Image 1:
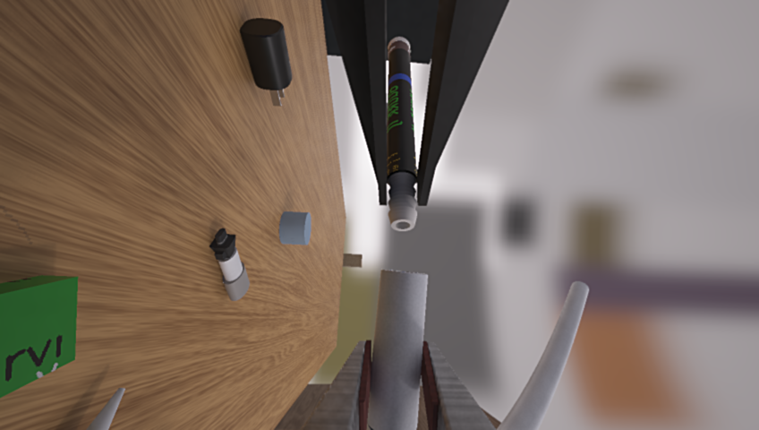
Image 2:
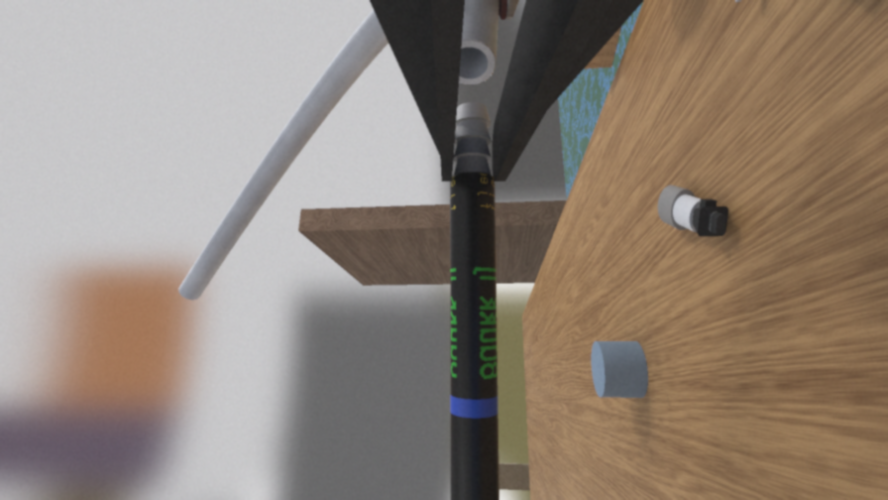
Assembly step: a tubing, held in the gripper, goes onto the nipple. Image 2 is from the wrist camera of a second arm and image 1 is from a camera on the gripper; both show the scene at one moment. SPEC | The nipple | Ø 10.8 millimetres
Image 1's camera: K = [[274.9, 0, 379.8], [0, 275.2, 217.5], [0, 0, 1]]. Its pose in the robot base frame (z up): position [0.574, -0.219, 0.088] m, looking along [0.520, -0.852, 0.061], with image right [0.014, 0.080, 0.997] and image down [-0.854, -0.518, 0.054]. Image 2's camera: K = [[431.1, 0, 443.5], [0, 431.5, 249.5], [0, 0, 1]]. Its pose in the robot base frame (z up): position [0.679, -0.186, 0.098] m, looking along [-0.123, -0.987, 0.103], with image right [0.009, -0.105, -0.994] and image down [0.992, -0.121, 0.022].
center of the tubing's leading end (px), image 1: (404,271)
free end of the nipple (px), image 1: (402,225)
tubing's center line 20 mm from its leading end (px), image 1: (398,333)
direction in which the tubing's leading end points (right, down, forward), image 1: [0.10, -0.98, 0.17]
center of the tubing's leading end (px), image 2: (469,63)
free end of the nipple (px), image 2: (471,108)
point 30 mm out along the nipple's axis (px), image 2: (470,11)
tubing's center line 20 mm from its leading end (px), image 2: (473,21)
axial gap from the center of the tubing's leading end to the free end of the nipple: 16 mm
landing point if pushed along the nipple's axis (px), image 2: (469,114)
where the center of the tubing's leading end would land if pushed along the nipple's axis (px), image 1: (403,230)
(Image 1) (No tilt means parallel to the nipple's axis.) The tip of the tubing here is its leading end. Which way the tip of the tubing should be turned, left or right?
It should be turned to the left.
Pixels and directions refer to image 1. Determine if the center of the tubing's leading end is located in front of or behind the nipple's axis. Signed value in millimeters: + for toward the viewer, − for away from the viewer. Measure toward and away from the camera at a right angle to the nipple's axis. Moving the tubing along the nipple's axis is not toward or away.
-4
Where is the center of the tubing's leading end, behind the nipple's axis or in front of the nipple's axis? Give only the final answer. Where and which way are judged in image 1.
behind
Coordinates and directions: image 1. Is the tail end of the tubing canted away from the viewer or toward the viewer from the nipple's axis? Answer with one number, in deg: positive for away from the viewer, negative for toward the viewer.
21.0
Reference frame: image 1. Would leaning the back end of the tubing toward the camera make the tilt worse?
No
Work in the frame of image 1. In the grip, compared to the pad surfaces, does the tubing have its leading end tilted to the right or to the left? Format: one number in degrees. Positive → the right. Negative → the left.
5.1
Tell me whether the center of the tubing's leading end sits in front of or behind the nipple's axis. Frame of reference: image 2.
behind
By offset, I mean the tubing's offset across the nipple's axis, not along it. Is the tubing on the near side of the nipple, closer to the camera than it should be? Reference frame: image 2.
No
